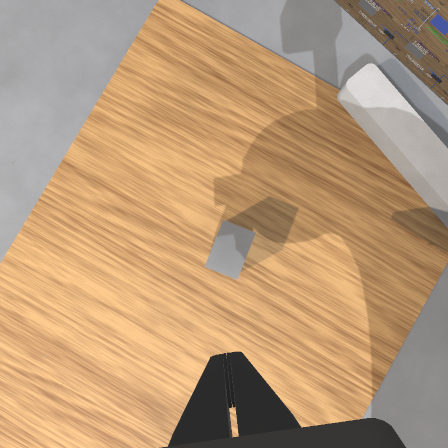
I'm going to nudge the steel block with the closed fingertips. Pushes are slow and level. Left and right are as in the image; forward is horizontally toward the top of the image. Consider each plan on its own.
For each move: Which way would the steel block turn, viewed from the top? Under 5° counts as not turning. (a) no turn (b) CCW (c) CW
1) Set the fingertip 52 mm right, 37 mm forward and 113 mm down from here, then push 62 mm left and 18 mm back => c
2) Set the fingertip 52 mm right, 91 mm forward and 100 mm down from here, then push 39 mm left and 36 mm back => a
